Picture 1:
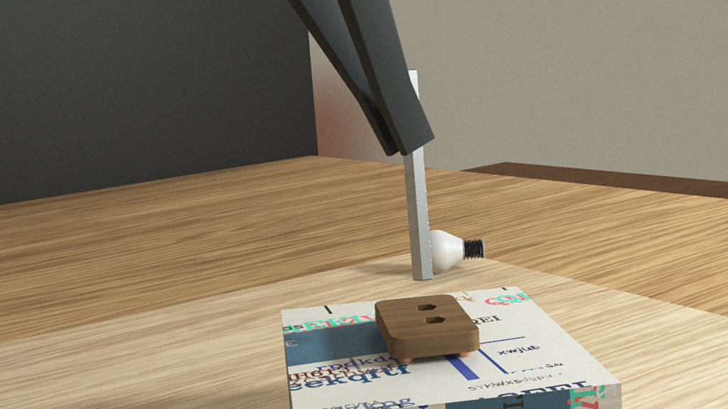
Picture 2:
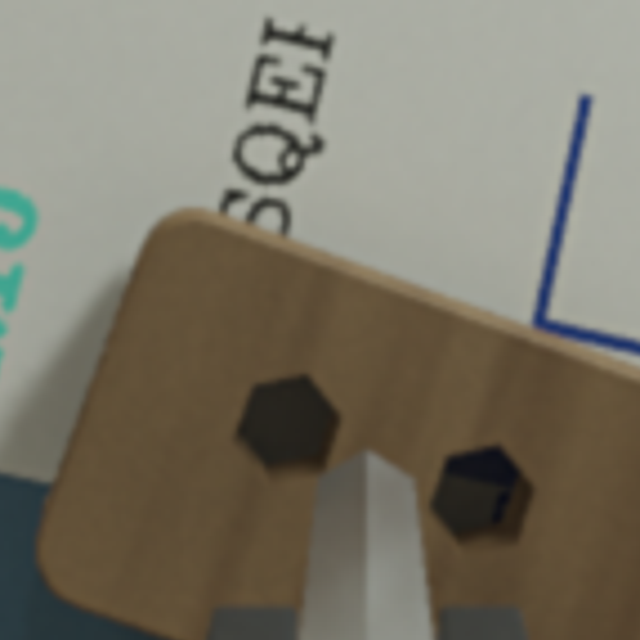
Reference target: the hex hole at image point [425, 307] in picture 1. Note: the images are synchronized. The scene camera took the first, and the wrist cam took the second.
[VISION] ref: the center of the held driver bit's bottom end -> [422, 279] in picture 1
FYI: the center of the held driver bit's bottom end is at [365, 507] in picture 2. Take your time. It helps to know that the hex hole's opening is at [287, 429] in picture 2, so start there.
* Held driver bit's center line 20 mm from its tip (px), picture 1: [418, 224]
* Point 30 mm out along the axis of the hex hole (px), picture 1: [420, 228]
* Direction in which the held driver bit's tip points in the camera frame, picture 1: [0.08, 0.99, 0.08]
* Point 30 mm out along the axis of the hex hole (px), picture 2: [313, 523]
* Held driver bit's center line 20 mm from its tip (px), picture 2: [365, 571]
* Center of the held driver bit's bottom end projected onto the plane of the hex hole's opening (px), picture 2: [351, 469]
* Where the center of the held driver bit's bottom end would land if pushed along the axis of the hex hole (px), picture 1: [425, 312]
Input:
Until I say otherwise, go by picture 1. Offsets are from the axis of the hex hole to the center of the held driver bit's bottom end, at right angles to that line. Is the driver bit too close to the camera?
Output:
Yes.
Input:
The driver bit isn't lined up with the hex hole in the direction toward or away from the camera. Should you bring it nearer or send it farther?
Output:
Farther
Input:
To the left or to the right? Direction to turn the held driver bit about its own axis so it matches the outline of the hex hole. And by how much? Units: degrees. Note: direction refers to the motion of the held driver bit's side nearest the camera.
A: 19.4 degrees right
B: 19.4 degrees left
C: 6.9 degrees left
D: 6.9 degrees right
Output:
B
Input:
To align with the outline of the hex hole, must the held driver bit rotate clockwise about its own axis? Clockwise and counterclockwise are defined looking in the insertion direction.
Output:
Yes
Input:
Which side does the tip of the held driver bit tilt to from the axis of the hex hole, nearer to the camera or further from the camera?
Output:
Nearer
